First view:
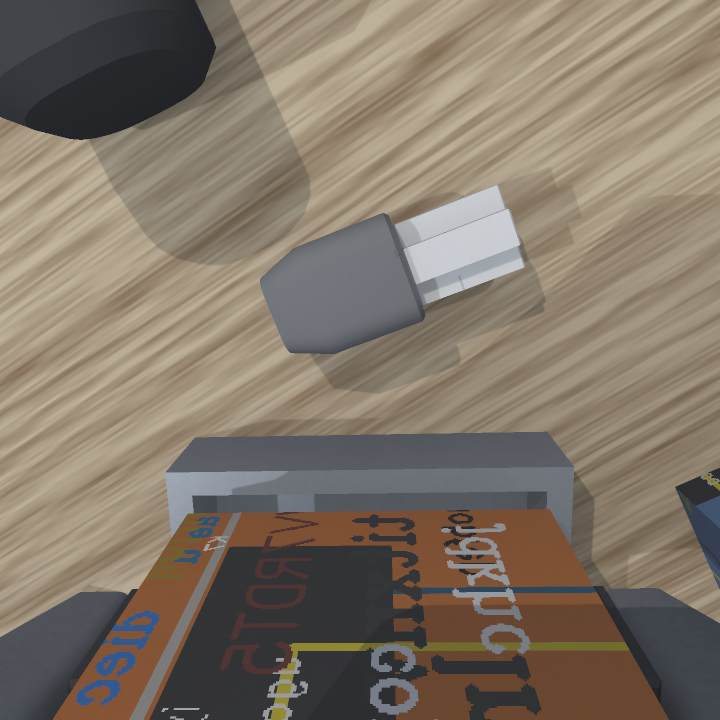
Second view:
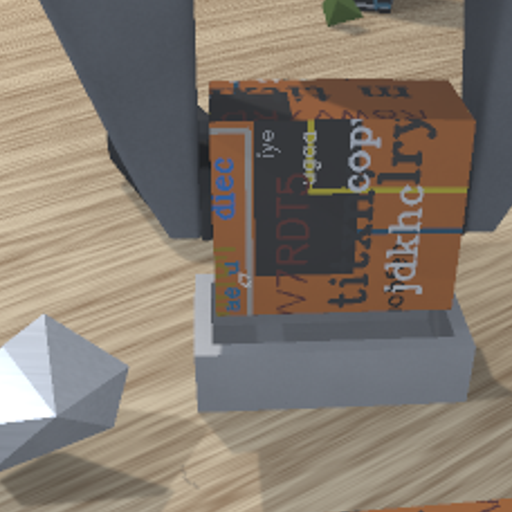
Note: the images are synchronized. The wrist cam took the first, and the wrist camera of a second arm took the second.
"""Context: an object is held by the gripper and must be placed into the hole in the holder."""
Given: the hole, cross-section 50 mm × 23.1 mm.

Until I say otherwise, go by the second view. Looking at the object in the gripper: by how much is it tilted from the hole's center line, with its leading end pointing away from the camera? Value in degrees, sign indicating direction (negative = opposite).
0

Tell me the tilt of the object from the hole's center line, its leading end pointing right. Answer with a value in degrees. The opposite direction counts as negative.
0

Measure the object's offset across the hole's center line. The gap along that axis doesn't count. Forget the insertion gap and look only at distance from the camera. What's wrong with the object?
Too far from the camera.

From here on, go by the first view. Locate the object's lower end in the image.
[368, 581]

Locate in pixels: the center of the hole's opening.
[369, 567]

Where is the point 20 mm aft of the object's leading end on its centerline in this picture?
[364, 687]

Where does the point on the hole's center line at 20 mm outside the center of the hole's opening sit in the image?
[366, 661]

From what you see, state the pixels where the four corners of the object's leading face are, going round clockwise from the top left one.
[188, 512], [549, 508], [544, 649], [201, 650]

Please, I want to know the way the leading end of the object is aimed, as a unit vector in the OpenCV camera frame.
[0.04, -0.22, 0.98]

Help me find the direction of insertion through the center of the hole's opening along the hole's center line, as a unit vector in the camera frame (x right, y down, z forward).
[0.04, -0.22, 0.98]

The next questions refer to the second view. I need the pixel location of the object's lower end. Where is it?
[329, 284]

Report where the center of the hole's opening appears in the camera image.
[329, 308]

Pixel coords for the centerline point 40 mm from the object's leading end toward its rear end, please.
[337, 107]

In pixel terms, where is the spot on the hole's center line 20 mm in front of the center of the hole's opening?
[333, 226]

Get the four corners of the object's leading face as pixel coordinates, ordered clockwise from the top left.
[214, 261], [430, 256], [451, 309], [216, 316]

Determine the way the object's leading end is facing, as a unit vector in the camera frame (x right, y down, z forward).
[0.01, 0.78, 0.63]

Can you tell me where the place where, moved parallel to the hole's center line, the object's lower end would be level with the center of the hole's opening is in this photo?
[328, 305]

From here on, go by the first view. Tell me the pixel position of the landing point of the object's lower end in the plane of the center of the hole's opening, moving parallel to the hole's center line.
[369, 561]

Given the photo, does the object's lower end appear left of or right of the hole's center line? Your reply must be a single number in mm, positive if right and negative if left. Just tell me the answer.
0
